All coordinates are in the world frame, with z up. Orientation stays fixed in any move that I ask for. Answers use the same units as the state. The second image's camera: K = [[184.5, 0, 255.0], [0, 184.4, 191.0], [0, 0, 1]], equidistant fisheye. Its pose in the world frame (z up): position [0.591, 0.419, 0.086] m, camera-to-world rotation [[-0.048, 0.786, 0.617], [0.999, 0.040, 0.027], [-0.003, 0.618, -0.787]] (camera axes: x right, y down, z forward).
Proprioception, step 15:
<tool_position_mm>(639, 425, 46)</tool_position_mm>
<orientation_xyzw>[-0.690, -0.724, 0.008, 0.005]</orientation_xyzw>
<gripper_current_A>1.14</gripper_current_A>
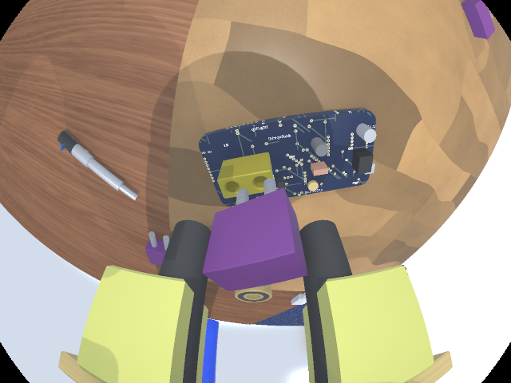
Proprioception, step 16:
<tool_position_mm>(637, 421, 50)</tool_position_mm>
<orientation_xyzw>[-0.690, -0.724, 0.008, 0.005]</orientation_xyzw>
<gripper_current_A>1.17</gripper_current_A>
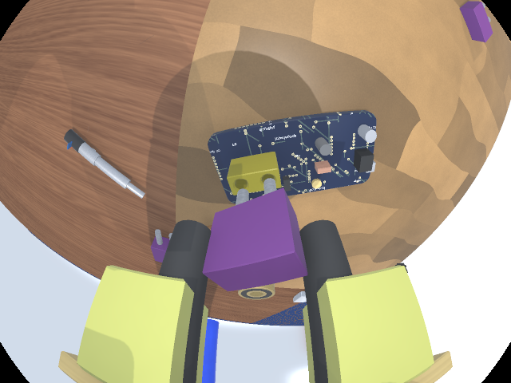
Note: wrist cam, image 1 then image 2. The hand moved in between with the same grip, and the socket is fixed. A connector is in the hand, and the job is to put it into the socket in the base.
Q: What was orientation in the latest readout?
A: [-0.690, -0.724, 0.008, 0.005]
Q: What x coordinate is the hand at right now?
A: 637
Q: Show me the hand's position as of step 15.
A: (639, 425, 46)
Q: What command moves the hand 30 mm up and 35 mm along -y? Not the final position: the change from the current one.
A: (0, -35, 30)
